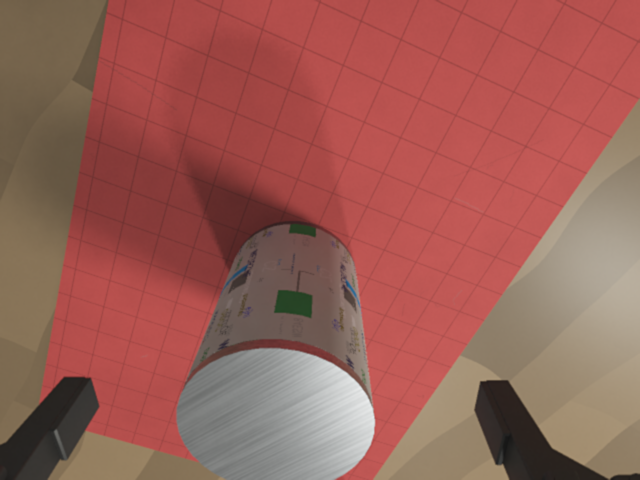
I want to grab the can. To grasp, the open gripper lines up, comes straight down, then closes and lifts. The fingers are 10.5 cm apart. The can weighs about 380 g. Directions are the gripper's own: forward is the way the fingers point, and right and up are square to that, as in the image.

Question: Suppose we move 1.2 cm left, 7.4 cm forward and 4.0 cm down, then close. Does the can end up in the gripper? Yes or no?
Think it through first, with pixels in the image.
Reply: Open fingertips: (165, 339) and (388, 340)
Their height above the table: 6.3 cm
Way in: clear.
The fingers overlap it by 4.7 cm from their tips.
Width at the pads: 7.3 cm
Once gripped, the pads press on it head-on.
Weight: about 380 g
Center of mass: (287, 334), 0.4 cm horizontally from the middle of where it's gripped
The pads can hold that.
Answer: Yes
